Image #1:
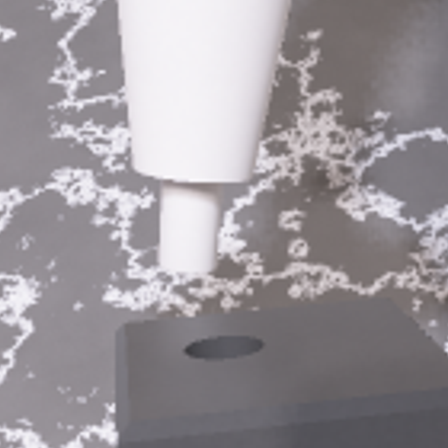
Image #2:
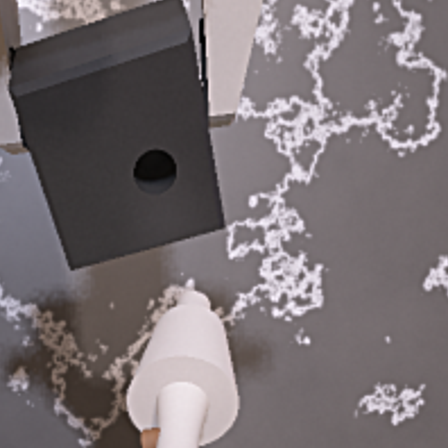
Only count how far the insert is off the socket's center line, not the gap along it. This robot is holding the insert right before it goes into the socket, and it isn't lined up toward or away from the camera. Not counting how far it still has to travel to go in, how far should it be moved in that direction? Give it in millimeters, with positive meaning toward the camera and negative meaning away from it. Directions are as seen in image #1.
+26.4 mm

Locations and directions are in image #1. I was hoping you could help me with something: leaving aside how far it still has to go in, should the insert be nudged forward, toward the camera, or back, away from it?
forward

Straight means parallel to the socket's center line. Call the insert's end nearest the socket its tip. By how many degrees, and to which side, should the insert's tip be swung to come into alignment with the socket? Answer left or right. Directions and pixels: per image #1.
9 degrees, right

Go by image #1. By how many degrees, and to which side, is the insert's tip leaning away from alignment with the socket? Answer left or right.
9 degrees, left

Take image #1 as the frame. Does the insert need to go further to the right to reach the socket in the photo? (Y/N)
Y

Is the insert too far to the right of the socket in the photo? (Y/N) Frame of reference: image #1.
N

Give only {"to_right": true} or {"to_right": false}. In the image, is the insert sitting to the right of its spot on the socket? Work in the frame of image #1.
{"to_right": false}

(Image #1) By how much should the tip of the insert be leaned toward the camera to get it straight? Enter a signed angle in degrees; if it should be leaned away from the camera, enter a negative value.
2°
